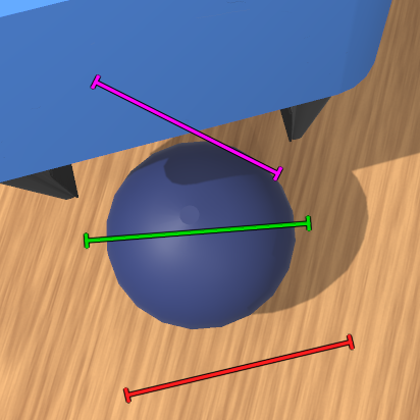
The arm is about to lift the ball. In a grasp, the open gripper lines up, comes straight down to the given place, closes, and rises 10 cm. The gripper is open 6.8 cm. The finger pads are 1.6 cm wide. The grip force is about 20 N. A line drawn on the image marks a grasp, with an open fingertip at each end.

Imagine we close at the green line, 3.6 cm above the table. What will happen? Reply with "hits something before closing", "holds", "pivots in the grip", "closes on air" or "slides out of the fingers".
holds
